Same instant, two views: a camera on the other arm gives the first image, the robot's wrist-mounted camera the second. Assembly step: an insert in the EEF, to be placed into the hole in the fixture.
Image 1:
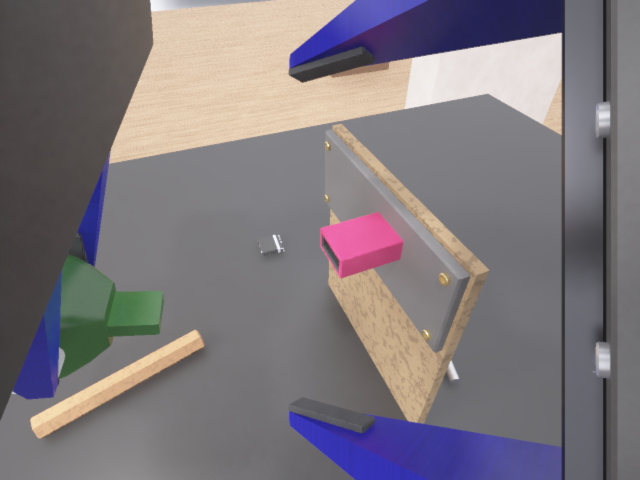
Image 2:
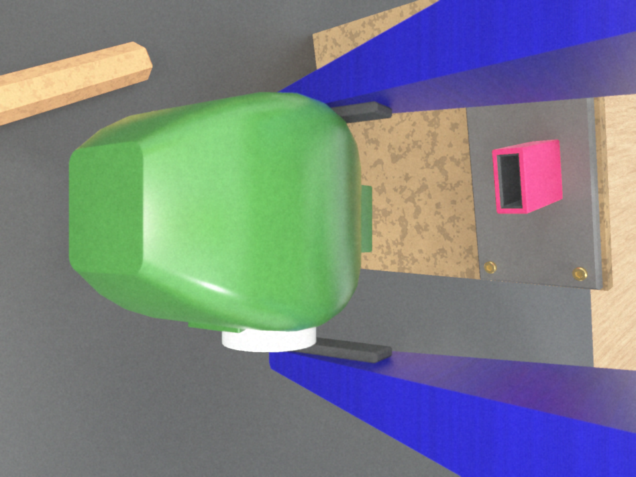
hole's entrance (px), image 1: (330, 253)
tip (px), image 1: (161, 312)
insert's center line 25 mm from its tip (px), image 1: (81, 314)
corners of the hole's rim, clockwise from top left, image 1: (322, 235), (338, 260), (338, 271), (322, 245)
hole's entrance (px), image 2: (509, 181)
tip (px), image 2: (362, 219)
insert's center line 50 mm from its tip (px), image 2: (209, 213)
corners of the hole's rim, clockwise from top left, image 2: (498, 156), (516, 155), (520, 206), (502, 206)
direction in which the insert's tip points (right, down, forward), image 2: [0.56, 0.00, 0.83]
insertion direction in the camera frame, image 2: [0.70, -0.20, 0.69]
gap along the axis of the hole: 64.6 mm
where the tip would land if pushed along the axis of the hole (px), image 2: (494, 180)
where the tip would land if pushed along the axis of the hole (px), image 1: (329, 260)
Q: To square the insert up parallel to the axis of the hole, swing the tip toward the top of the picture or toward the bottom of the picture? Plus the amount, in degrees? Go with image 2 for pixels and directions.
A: up, 9°
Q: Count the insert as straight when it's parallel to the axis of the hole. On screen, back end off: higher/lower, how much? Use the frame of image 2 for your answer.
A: Higher, 9°
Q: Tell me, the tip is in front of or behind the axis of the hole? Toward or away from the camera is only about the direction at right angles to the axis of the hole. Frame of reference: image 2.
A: behind
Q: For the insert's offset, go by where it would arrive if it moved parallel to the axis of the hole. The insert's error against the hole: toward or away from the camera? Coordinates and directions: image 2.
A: Away
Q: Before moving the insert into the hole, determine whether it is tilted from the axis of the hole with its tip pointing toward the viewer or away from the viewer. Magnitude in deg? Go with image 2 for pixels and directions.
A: away, 14°
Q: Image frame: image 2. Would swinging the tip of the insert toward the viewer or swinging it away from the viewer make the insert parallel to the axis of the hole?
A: toward
